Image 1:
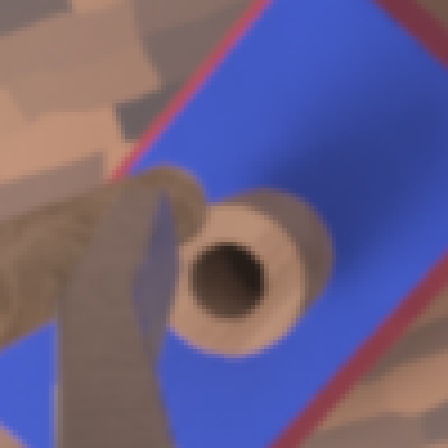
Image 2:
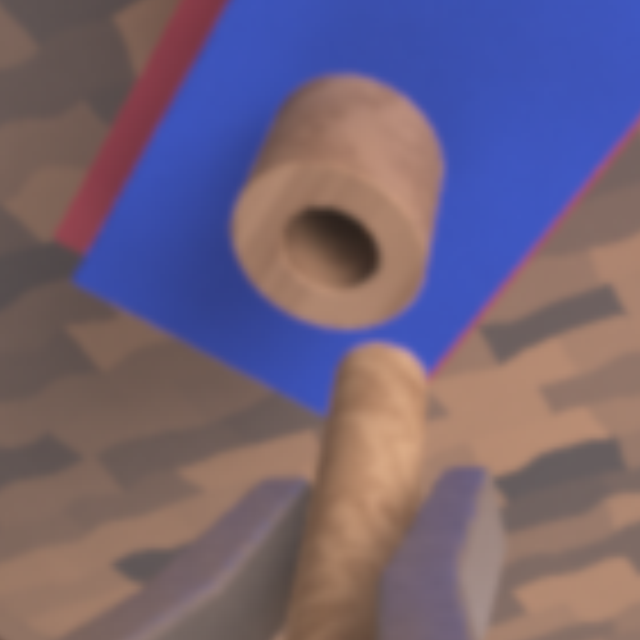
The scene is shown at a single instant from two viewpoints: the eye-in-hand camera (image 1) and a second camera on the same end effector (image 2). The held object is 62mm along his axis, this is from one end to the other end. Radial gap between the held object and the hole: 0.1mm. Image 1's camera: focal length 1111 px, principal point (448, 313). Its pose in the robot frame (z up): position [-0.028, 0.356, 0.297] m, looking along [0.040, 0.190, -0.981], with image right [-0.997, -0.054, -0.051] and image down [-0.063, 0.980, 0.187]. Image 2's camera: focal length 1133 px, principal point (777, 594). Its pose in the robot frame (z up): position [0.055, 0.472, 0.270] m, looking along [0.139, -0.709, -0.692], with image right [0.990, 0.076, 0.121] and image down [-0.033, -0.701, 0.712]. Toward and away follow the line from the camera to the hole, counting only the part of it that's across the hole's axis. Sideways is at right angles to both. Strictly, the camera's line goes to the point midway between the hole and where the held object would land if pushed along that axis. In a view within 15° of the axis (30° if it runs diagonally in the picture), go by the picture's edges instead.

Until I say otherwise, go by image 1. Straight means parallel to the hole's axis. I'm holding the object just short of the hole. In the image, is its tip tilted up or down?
Up
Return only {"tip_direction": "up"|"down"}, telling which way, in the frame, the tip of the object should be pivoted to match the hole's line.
{"tip_direction": "down"}
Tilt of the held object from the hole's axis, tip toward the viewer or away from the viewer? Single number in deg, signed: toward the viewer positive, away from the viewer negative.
+6
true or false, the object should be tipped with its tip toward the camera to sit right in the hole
false
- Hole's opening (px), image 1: (228, 280)
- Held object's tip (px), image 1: (168, 205)
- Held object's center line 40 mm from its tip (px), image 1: (46, 262)
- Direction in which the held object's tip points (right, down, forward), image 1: [0.12, -0.26, 0.96]
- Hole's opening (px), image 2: (330, 251)
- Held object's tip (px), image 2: (381, 383)
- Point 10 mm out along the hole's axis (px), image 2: (319, 288)
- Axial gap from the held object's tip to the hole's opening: 13.0 mm
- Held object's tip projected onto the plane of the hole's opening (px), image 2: (391, 332)
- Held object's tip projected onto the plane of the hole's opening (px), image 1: (192, 198)
